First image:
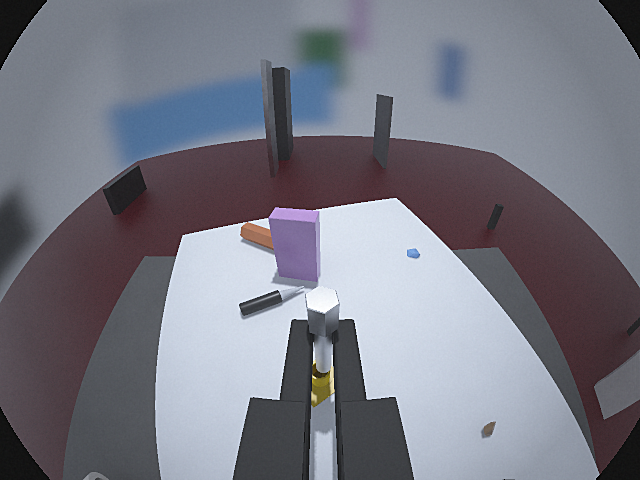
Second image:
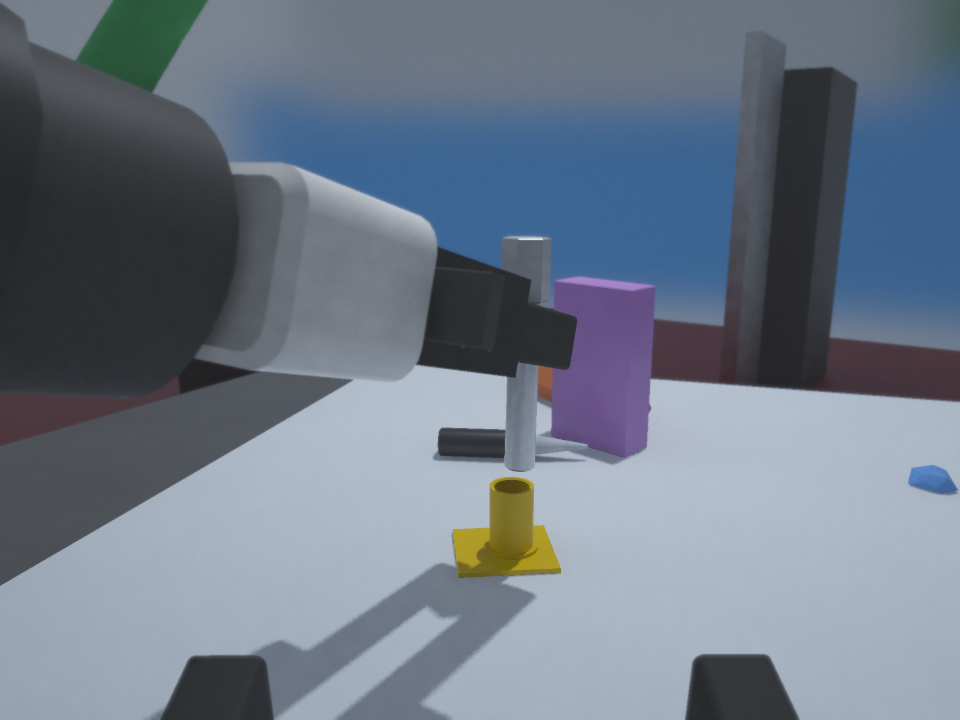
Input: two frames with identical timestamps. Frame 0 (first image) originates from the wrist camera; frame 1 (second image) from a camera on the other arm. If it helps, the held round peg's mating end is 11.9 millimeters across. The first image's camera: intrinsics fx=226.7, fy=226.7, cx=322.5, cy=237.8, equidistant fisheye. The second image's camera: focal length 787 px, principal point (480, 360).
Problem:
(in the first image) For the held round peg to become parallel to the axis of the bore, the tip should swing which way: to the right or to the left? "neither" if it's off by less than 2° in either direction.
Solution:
neither

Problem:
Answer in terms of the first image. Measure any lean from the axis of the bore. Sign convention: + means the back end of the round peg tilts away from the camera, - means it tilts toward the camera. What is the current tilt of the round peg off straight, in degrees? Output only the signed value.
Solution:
+2.8

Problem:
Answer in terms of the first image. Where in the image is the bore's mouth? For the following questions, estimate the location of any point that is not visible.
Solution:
(319, 369)

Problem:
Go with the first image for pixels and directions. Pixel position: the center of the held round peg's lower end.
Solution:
(323, 366)

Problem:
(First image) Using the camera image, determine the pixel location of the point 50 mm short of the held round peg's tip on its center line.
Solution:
(322, 337)

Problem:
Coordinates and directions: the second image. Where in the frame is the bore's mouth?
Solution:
(511, 485)

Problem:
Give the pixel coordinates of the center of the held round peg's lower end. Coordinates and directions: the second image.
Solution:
(519, 467)

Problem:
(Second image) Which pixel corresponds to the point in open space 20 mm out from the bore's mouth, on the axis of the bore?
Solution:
(512, 437)

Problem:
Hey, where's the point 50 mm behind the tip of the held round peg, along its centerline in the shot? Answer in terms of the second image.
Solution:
(523, 342)

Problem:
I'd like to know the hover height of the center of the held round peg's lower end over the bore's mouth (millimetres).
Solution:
8 mm

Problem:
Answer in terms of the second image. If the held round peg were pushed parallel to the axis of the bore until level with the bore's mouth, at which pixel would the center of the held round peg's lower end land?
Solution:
(519, 487)

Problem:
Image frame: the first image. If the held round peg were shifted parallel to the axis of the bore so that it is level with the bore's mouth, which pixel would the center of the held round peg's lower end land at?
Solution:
(323, 369)
